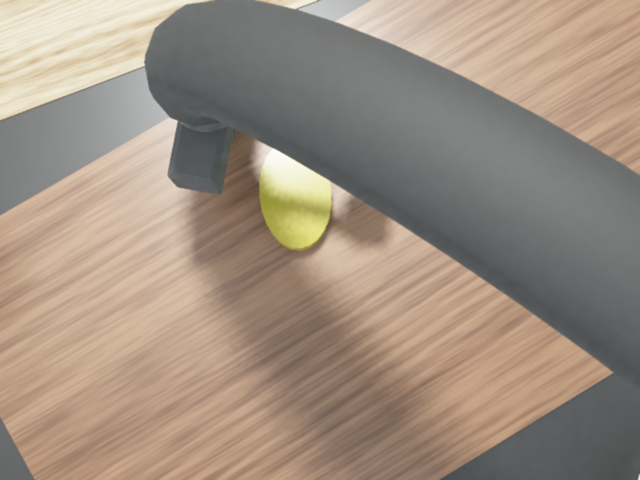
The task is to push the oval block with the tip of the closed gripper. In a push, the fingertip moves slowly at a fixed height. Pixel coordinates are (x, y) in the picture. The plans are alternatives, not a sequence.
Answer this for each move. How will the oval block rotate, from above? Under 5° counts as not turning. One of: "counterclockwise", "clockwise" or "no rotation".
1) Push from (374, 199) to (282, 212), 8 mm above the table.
clockwise
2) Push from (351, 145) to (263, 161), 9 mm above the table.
counterclockwise
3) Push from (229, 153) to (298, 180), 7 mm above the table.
clockwise
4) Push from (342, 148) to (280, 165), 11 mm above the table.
counterclockwise
